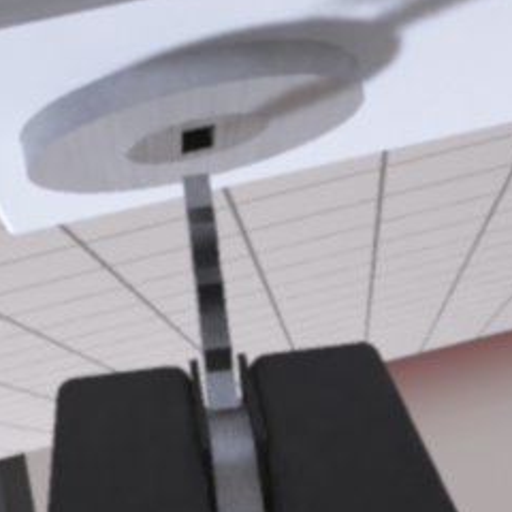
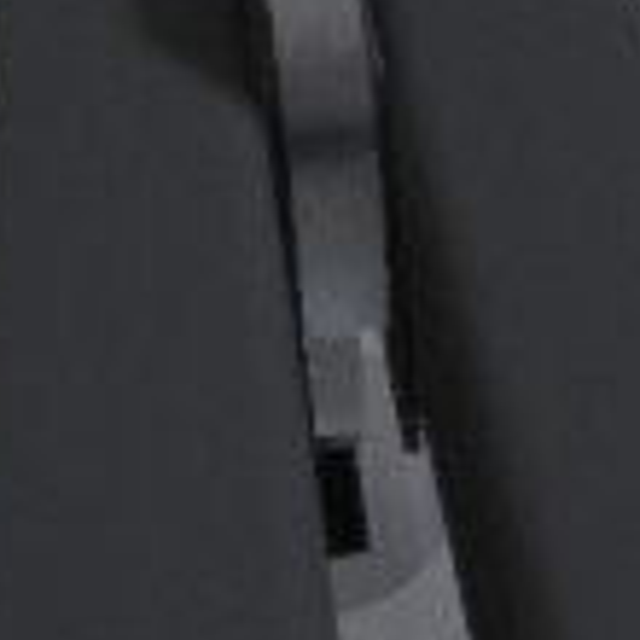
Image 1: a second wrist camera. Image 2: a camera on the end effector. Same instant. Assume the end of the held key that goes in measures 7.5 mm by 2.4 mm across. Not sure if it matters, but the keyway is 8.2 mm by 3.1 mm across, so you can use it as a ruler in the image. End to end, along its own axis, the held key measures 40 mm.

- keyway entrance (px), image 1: (197, 139)
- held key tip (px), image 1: (195, 177)
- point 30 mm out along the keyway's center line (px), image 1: (278, 477)
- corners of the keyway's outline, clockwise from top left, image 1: (180, 130), (215, 123), (213, 147), (180, 154)
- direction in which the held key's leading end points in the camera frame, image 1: [-0.12, -0.93, 0.34]
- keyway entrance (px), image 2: (329, 476)
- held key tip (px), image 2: (335, 426)
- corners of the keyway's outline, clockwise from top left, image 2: (288, 404), (348, 392), (371, 552), (308, 564)
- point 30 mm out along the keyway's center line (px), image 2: (230, 147)
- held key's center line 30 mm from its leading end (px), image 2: (312, 70)
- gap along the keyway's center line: 3 mm
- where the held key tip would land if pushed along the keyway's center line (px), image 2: (344, 457)
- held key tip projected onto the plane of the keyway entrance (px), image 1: (187, 143)

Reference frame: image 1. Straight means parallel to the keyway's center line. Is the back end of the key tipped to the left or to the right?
left

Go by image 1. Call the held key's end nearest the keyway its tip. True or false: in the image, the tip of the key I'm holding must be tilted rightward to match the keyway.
False

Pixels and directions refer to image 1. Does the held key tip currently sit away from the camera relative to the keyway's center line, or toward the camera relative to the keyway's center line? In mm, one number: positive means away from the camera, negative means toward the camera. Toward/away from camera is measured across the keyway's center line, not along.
1

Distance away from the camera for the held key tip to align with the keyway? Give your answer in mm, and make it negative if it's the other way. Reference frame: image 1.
-1

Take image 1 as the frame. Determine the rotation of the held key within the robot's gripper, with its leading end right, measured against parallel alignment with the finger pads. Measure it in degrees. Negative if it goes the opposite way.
0.0
